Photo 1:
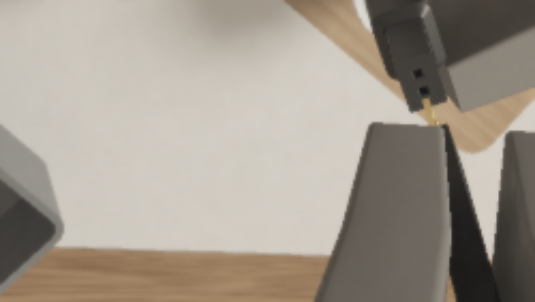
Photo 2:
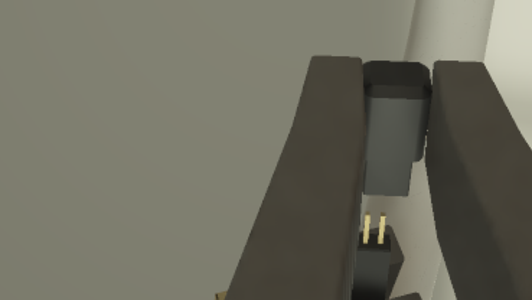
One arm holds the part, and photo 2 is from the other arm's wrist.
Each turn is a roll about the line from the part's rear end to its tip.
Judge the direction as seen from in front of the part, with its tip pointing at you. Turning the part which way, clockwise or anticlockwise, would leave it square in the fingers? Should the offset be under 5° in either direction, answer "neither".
Anticlockwise
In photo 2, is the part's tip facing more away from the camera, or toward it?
Toward
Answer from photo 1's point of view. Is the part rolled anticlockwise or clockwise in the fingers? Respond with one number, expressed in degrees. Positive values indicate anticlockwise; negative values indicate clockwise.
21
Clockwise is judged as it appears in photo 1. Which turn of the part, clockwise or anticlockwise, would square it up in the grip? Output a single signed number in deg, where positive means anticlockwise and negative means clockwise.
-21
